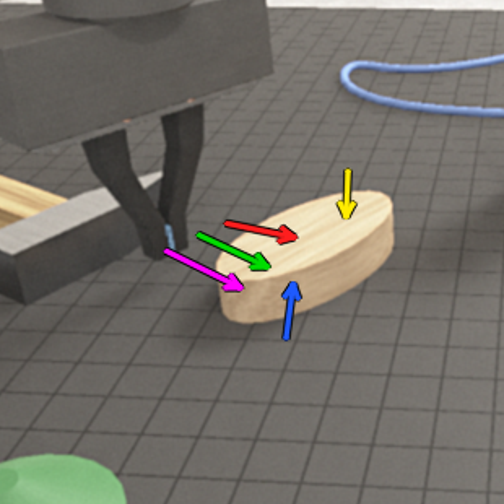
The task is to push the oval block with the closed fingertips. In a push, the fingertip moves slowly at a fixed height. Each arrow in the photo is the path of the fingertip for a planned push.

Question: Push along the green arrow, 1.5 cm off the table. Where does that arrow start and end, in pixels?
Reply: From (198, 235) to (266, 266)

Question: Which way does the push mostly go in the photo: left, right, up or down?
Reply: right

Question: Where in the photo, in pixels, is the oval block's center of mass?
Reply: (311, 252)

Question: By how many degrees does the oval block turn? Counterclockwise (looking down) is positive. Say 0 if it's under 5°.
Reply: 25
